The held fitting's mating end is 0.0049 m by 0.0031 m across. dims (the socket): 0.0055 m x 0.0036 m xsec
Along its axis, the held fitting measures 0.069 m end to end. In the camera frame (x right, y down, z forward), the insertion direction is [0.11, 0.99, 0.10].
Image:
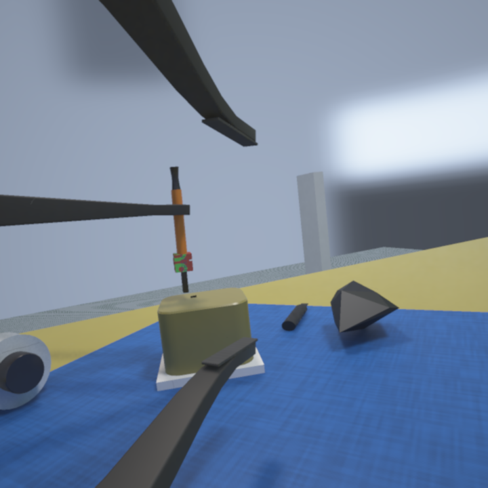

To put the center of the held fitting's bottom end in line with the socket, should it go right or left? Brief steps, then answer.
Tip at (185, 292), socket at (193, 296)
Gap along the axis ≈ 4.0 mm
Pushed straight in, it lands at (186, 299)
Its miss has a component of 7.2 px left
Scale that way ≈ 1.8 px/mm
Offset = 7.2 / 1.8 = 4.0 mm
Final answer: Right
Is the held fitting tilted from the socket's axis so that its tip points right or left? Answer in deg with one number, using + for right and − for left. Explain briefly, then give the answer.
Tip at (185, 292)
50 mm back along its center line: (177, 202)
If it were straight, that would be at (174, 202)
The difference has a component of 2.9 px right
At about 1.87 px/mm, that's 2.9 / 1.87 = 1.6 mm
Its tail end leans asin(1.6 / 50) = 2° that way, so its tip points left
Final answer: -2
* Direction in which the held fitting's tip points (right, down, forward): [0.08, 0.99, 0.09]
